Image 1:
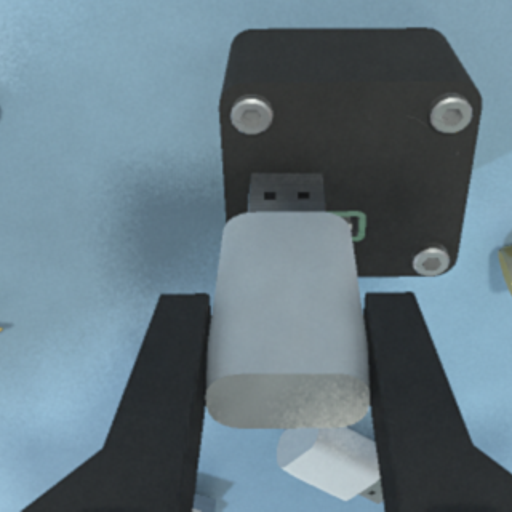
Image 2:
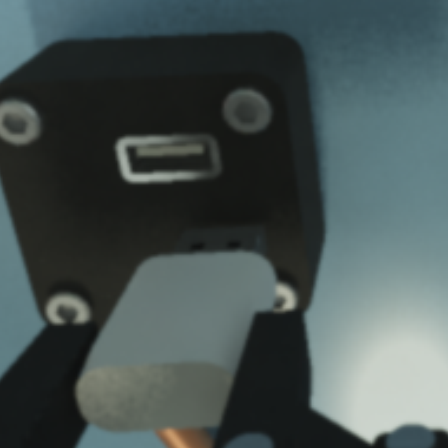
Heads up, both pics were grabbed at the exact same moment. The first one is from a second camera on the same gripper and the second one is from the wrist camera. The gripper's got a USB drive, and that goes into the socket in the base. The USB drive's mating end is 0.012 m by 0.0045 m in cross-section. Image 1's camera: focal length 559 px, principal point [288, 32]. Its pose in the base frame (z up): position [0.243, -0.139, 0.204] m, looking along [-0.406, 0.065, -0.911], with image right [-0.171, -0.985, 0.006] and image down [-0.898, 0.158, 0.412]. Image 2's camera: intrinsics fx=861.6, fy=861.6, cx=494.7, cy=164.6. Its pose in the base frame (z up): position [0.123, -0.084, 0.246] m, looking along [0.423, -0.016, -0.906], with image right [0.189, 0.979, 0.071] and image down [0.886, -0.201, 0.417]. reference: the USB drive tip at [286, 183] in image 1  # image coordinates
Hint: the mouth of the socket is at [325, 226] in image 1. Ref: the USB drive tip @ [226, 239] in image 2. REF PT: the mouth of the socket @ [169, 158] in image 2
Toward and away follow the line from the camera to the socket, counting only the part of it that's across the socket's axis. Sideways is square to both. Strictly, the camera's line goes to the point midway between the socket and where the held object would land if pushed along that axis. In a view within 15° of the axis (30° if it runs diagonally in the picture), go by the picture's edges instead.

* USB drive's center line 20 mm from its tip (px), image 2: [194, 315]
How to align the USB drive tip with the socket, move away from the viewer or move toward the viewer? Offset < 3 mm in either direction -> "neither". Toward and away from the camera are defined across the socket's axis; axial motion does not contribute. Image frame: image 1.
away
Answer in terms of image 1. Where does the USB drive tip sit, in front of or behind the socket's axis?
in front
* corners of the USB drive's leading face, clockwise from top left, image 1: [250, 172], [322, 172], [321, 193], [251, 194]
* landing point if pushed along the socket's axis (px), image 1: [286, 171]
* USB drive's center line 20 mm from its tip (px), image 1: [287, 279]
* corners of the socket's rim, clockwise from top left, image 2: [124, 145], [209, 141], [214, 170], [130, 174]
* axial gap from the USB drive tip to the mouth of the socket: 3.2 mm
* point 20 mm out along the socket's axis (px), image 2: [127, 222]
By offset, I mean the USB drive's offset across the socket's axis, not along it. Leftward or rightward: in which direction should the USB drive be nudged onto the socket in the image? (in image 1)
Rightward
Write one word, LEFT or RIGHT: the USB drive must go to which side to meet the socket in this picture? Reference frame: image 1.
RIGHT
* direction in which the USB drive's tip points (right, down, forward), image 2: [-0.07, -0.42, 0.91]
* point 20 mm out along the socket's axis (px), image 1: [334, 323]
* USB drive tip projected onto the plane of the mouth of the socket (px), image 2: [230, 229]
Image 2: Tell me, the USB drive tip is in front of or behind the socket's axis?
behind
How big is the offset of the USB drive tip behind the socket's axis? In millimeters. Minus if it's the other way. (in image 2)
6.7
